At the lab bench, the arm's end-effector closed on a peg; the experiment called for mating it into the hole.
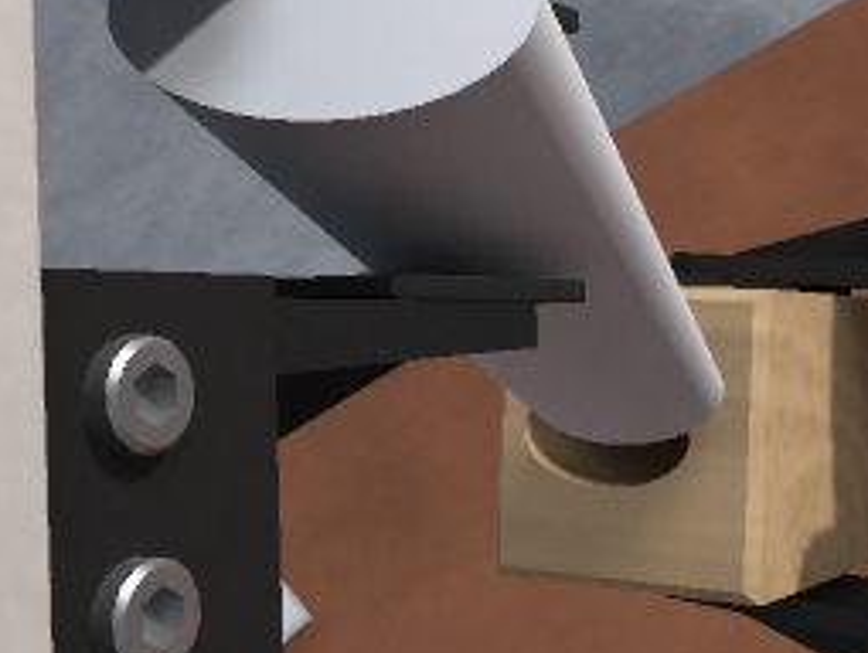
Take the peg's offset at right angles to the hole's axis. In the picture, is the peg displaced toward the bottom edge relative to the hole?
No
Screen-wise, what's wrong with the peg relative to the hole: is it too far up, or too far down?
It's too far up on the screen.
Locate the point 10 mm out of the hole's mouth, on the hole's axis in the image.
(556, 438)
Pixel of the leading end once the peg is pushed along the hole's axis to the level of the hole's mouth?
(661, 386)
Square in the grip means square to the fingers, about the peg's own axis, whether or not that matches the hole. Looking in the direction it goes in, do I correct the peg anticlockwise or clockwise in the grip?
anticlockwise
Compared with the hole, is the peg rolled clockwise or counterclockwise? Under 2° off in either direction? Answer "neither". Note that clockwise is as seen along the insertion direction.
counterclockwise
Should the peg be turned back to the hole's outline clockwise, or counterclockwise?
clockwise
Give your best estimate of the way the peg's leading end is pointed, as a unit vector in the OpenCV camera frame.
[0.09, 0.22, 0.97]
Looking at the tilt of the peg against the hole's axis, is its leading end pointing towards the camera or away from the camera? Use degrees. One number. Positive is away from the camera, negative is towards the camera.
20
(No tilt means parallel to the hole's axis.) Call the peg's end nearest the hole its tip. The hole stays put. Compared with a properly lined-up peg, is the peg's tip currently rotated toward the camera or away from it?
The tip is rotated 20° away from the camera.
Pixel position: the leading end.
(624, 388)
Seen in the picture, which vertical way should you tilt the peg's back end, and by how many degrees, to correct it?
Down, 11°
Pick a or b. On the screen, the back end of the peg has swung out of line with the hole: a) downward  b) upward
b
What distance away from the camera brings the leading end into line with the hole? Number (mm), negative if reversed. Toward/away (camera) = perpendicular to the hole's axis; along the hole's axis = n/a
7.2
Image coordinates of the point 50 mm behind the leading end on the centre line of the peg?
(513, 246)
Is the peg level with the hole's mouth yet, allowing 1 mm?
no
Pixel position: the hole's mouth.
(604, 433)
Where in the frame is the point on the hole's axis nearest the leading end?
(566, 437)
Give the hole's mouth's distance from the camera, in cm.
16.7 cm
